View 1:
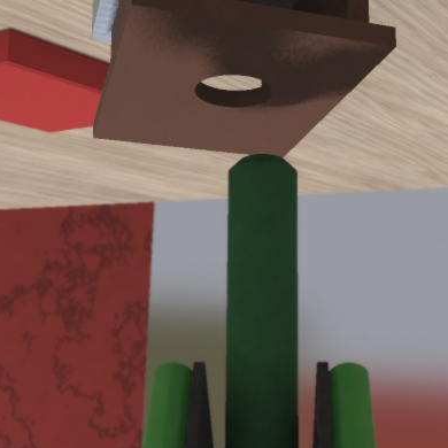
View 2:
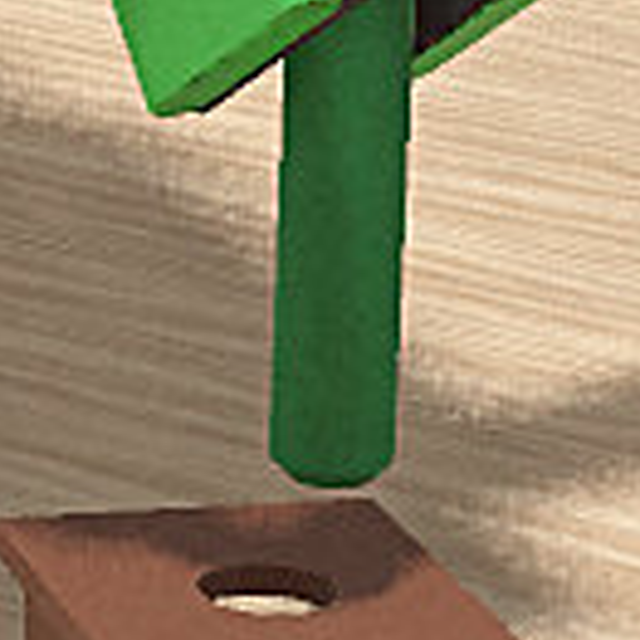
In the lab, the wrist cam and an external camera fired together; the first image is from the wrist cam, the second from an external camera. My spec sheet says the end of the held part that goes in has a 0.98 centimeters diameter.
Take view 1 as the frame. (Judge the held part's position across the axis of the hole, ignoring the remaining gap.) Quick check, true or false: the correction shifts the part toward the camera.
True
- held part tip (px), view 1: (262, 161)
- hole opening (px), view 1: (234, 92)
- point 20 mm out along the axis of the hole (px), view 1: (232, 229)
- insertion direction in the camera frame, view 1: [0.00, -0.98, 0.18]
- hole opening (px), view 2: (267, 588)
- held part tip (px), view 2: (330, 475)
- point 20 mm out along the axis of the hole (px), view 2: (277, 350)
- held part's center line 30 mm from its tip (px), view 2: (345, 112)
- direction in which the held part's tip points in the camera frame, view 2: [0.02, 0.97, 0.24]
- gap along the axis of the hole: 9.6 mm
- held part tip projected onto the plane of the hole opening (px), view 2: (325, 589)
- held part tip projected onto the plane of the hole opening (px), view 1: (263, 98)
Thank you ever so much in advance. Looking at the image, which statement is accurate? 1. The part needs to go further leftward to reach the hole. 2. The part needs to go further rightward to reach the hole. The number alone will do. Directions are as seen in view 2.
1
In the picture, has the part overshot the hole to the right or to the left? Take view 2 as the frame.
It has overshot to the right.
